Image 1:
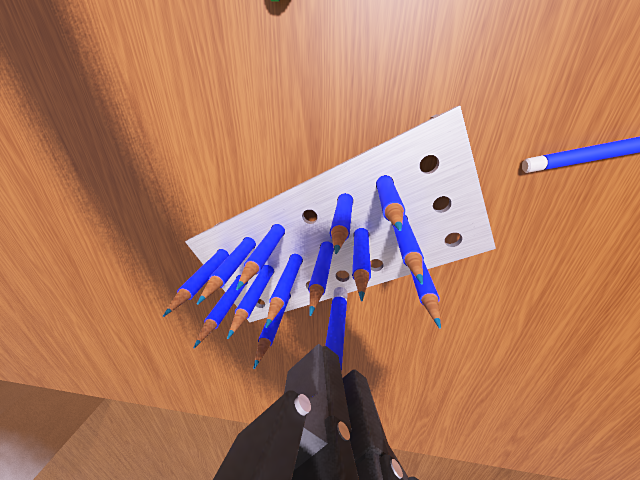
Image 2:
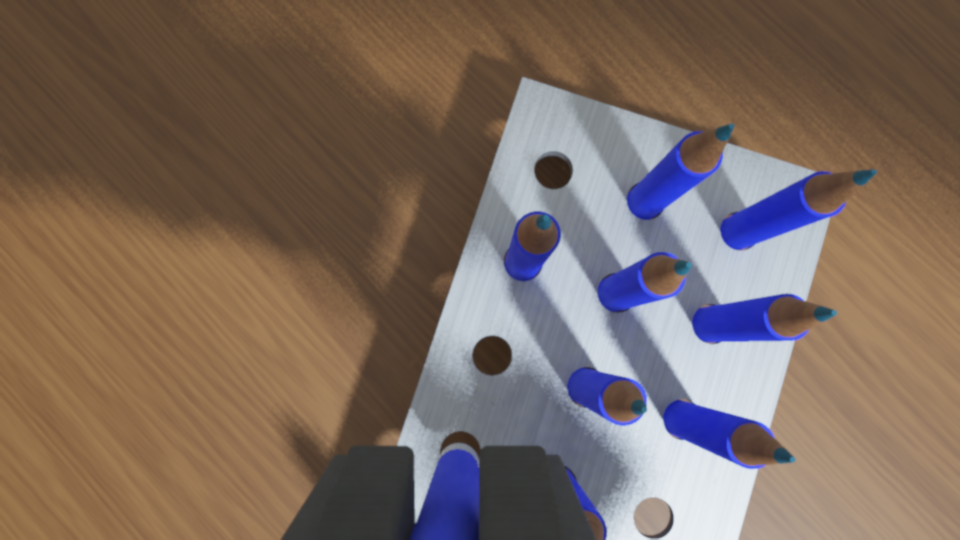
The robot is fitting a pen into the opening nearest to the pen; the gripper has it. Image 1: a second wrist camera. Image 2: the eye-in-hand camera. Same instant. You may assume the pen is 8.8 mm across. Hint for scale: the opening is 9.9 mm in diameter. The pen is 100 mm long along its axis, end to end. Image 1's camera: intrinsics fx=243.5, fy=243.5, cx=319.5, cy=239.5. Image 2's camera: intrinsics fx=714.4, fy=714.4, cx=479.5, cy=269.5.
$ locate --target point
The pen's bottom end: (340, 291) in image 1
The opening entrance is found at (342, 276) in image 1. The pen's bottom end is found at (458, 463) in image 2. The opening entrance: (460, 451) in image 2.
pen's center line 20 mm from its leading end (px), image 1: (338, 314)
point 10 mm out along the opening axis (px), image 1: (341, 285)
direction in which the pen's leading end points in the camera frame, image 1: [0.15, -0.46, 0.88]
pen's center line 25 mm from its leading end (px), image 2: (455, 485)
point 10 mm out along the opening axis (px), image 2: (459, 458)
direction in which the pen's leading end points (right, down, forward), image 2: [0.00, 0.11, 0.99]
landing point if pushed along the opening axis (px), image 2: (460, 451)
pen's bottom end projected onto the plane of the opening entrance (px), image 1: (342, 276)
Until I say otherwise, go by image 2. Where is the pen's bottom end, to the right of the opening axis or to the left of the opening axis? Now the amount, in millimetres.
0.1 mm right
